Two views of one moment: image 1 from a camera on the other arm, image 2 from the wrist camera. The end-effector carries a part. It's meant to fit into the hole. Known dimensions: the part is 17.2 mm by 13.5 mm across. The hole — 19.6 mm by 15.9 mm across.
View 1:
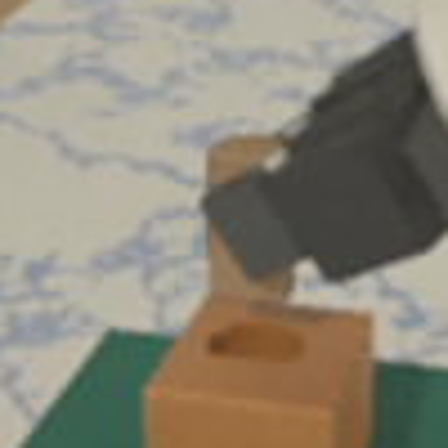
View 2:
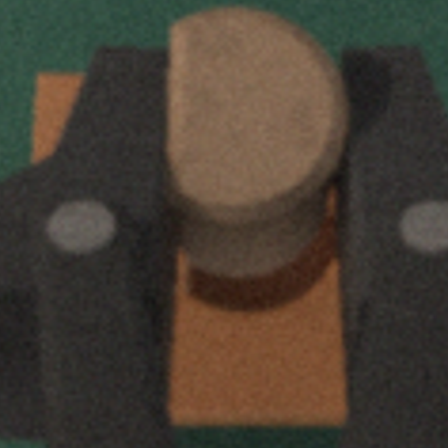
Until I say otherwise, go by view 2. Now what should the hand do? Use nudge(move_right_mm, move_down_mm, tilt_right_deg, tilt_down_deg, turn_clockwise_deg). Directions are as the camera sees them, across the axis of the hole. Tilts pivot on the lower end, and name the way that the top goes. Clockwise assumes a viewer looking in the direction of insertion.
nudge(0.9, 0.7, 0, 0, 0)
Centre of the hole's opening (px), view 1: (256, 343)
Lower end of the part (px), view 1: (251, 293)
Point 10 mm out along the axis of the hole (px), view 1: (256, 299)
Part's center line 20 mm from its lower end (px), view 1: (251, 200)
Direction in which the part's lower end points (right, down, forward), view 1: [-0.06, 0.89, 0.44]
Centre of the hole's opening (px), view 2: (248, 220)
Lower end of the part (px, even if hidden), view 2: (238, 191)
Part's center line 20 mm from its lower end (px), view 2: (235, 143)
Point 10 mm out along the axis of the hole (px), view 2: (247, 202)
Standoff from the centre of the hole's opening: 11.6 mm
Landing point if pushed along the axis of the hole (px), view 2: (240, 214)
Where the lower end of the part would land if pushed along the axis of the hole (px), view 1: (251, 345)
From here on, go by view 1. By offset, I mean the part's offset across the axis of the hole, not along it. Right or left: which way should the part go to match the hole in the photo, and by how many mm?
Right, 0.9 mm
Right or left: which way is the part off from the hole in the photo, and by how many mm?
Left, 0.9 mm
